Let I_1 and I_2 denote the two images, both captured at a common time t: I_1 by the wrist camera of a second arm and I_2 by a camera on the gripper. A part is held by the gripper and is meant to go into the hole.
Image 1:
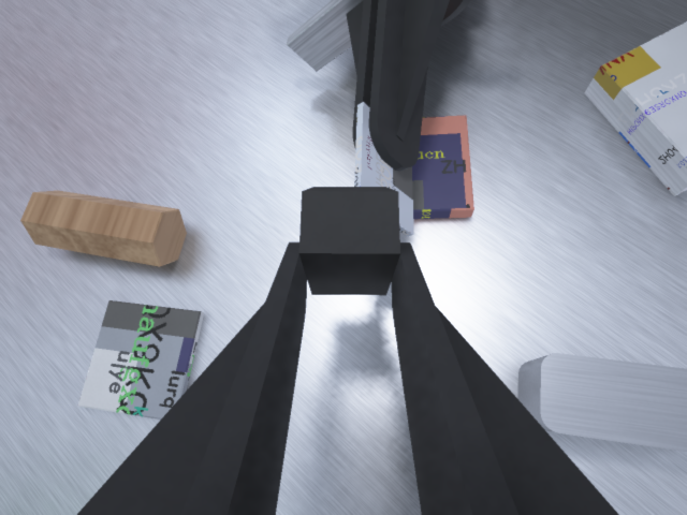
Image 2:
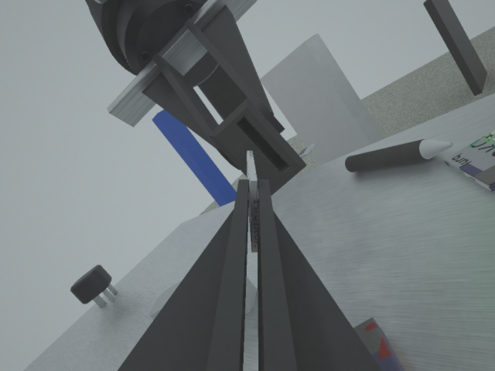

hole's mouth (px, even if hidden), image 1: (338, 214)
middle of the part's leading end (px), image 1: (385, 218)
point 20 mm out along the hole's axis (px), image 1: (339, 145)
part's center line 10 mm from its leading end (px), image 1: (385, 187)
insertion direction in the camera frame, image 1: [-0.01, 0.95, -0.32]
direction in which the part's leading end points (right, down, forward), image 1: [-0.04, 0.90, -0.43]
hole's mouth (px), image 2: (263, 145)
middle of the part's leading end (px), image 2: (250, 180)
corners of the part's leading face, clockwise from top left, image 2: (246, 150), (252, 150), (253, 208), (248, 208)
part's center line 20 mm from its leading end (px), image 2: (252, 201)
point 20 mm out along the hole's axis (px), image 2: (264, 154)
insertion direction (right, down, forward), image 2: [0.02, -0.26, 0.96]
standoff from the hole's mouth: 1.6 mm
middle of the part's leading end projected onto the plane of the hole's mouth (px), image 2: (250, 179)
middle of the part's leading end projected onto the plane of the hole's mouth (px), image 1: (385, 224)
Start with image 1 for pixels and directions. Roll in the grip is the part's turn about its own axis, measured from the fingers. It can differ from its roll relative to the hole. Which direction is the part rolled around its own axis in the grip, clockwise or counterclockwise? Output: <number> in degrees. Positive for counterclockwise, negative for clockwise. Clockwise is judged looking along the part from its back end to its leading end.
2
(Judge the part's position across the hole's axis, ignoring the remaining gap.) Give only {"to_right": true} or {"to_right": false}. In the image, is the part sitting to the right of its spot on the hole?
{"to_right": true}
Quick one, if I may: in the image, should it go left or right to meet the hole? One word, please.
left
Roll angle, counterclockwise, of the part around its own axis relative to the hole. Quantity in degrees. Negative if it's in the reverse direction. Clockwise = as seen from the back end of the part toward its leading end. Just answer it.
-41
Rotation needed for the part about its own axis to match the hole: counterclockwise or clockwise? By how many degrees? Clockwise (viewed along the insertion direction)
41° counterclockwise
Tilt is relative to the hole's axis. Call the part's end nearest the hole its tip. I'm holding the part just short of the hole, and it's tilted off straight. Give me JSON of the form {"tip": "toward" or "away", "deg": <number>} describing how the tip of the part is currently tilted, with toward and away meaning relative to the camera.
{"tip": "toward", "deg": 7}
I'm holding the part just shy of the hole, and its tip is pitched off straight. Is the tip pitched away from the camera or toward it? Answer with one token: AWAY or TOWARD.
TOWARD
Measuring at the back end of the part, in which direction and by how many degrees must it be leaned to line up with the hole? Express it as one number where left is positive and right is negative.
+2°
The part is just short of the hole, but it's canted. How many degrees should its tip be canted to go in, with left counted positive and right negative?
-2°
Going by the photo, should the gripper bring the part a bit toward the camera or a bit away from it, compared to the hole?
A bit toward the camera, 6.8 mm.
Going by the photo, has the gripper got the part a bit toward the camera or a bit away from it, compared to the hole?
A bit away from the camera, 6.8 mm.
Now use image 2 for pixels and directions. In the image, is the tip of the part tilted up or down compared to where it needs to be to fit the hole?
up
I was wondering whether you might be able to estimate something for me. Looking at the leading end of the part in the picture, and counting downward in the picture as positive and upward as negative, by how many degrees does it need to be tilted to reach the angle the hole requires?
+6°
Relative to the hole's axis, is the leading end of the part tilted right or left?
left
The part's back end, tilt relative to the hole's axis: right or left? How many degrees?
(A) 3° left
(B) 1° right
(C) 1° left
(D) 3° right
D
